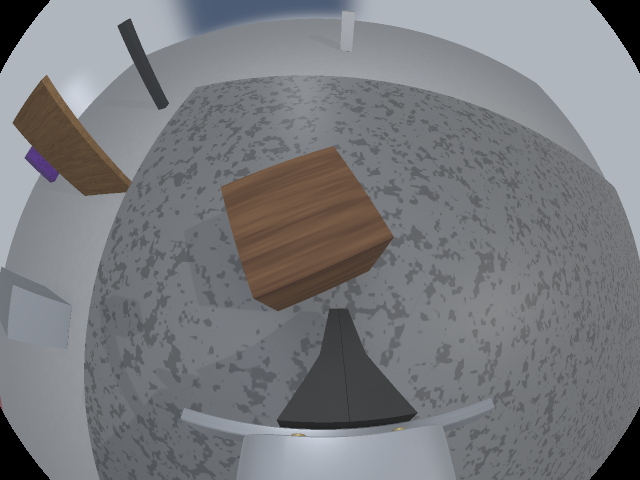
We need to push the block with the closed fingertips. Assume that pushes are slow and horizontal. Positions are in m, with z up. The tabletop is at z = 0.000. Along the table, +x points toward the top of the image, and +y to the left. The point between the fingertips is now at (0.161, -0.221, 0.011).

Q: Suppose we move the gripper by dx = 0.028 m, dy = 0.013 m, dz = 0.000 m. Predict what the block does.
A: It slides along with almost no turn.
